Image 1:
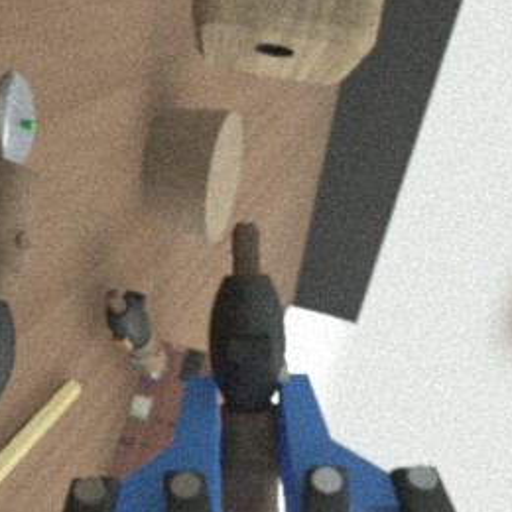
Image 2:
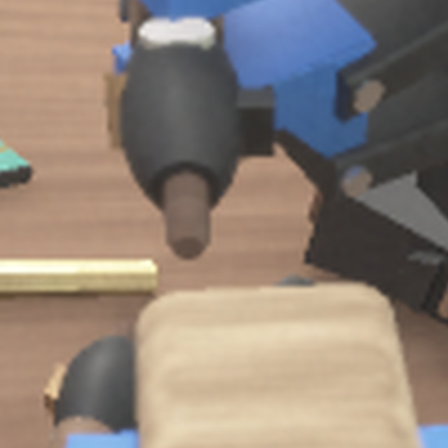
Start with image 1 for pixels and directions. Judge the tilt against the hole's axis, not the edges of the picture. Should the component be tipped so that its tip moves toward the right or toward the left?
Its tip should move toward the right.
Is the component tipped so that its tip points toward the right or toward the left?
Its tip points toward the left.
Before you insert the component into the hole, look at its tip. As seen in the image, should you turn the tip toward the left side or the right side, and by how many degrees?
The right side, 9 degrees
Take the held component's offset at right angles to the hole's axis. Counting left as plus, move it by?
-0.9 mm
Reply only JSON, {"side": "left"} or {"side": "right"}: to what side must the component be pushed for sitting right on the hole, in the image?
{"side": "right"}
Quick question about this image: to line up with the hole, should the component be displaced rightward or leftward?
It should be displaced rightward.
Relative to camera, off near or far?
Far
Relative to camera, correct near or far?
Near
